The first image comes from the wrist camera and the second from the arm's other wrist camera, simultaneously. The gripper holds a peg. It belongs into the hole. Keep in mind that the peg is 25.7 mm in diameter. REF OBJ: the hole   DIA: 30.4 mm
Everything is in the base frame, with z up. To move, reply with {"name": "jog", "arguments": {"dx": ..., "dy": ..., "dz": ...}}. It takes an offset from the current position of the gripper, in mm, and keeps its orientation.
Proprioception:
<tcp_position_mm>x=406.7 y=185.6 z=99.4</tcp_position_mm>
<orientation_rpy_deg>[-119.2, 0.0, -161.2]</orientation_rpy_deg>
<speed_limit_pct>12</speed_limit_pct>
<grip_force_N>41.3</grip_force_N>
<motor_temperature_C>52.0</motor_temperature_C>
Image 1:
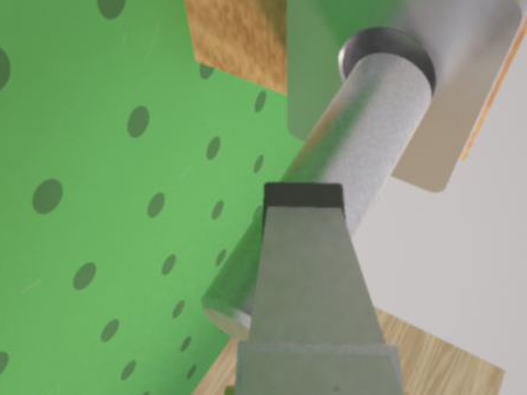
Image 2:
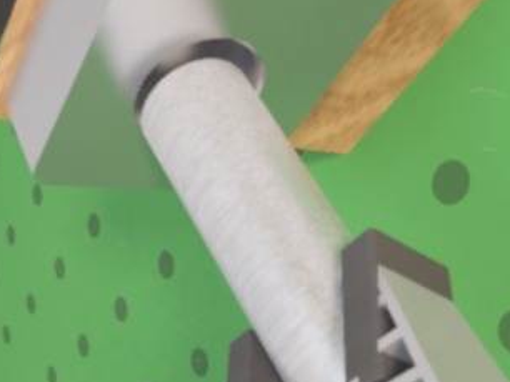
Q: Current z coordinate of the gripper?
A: 99.4 mm
